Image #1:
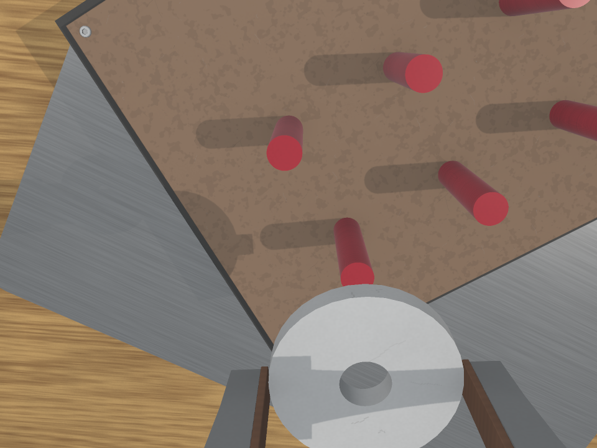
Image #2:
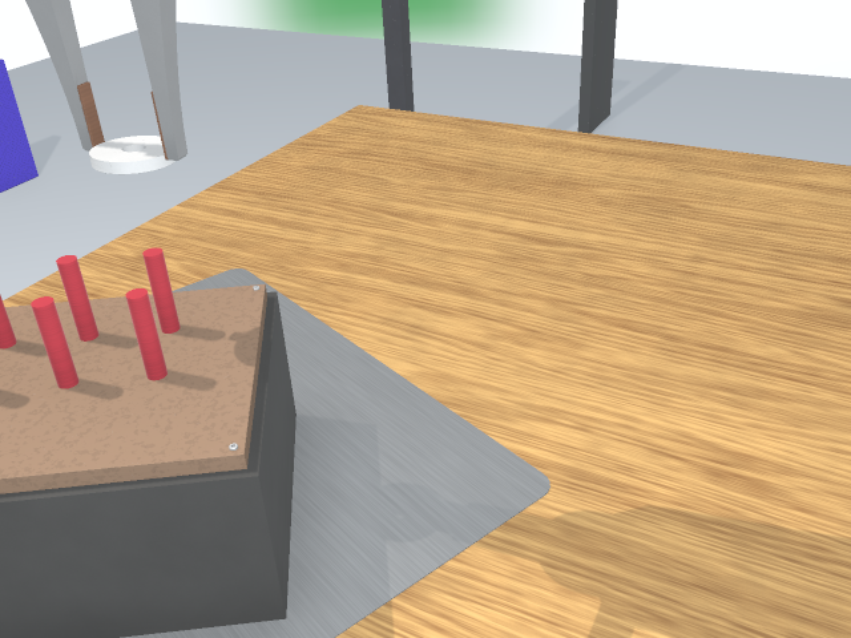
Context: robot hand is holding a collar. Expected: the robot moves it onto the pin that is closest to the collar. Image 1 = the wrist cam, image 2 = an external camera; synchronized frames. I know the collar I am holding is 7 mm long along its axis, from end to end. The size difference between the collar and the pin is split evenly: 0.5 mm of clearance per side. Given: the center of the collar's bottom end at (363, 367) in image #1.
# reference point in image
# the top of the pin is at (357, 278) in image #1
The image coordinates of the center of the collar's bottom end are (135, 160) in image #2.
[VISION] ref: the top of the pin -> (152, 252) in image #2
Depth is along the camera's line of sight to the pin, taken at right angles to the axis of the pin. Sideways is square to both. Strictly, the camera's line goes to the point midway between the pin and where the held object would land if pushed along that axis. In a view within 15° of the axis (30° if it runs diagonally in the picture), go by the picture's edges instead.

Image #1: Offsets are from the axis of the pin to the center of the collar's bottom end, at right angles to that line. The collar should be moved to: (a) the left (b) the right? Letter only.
b

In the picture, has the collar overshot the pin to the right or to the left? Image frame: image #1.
It has overshot to the left.
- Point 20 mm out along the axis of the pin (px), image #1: (363, 303)
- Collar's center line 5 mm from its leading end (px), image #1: (365, 380)
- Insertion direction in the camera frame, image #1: [0.01, -0.30, 0.95]
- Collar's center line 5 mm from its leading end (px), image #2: (134, 151)
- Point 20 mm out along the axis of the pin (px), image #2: (145, 220)
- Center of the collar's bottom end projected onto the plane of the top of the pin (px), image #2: (157, 252)
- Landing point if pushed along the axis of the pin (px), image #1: (347, 278)
